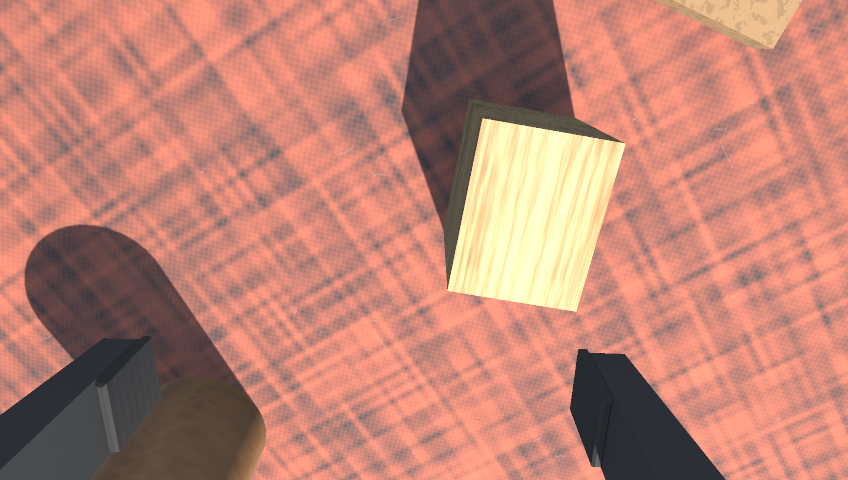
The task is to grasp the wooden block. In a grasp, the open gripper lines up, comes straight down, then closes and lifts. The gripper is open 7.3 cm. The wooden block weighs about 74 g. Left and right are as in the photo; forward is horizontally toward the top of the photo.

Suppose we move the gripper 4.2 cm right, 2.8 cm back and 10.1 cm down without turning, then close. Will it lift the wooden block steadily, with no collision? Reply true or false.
false

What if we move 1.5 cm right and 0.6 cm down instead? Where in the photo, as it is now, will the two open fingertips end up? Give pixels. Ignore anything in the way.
(253, 350) and (646, 362)

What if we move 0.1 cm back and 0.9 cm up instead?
(131, 402) and (588, 416)

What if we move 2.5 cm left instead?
(16, 365) and (430, 378)

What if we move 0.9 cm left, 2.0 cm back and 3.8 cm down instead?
(203, 353) and (492, 362)
